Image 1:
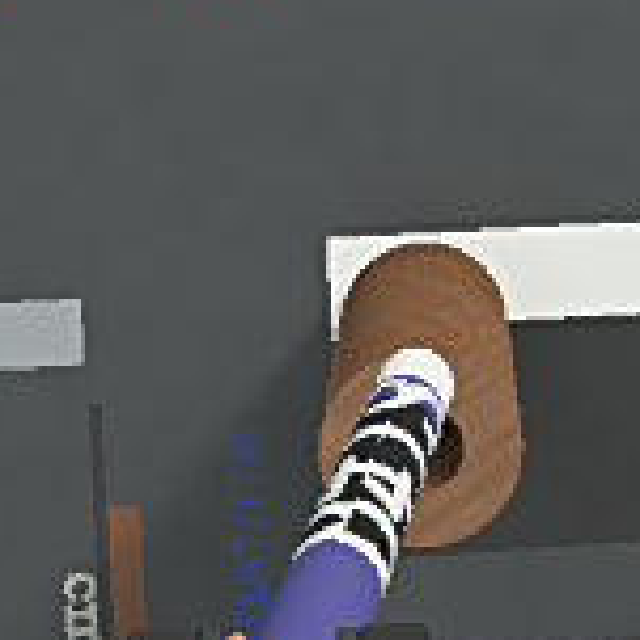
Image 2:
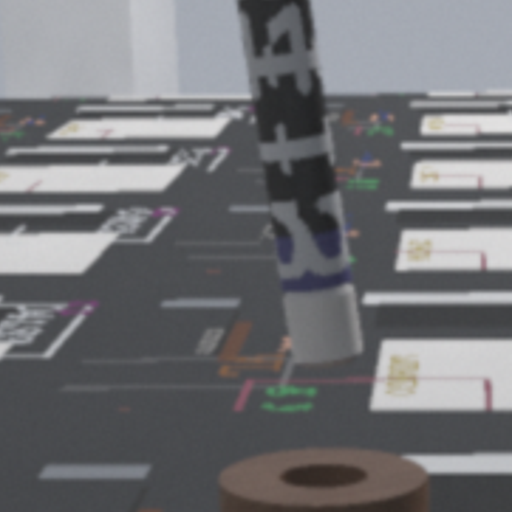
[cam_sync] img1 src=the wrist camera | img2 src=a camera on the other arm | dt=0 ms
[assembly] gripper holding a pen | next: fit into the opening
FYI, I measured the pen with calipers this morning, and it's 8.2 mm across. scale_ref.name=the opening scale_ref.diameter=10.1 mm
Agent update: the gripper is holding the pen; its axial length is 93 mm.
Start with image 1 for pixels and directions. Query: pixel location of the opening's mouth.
(421, 449)

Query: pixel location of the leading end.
(417, 381)

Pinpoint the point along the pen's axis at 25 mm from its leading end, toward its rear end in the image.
(382, 468)

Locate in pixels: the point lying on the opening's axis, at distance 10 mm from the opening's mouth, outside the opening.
(420, 483)

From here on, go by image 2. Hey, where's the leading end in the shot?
(329, 362)

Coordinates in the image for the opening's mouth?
(323, 475)

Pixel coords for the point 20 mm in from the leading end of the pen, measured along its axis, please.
(303, 193)

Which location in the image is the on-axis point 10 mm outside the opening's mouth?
(321, 389)

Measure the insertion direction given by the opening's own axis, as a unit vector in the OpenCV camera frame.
[0.02, 0.96, 0.27]

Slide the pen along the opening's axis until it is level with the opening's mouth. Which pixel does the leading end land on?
(331, 448)

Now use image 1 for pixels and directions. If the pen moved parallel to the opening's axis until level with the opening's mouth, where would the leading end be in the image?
(418, 351)

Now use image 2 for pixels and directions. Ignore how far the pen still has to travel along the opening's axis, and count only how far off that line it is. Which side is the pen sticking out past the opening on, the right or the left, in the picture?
right

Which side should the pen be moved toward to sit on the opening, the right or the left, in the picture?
left

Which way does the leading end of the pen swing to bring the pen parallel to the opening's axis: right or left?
Left

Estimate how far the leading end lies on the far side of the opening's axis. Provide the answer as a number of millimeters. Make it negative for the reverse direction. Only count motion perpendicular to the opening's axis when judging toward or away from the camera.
11.6

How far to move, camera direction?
11.6 mm toward the camera.

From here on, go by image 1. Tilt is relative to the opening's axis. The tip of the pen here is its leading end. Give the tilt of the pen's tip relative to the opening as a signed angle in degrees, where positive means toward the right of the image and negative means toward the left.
+7°
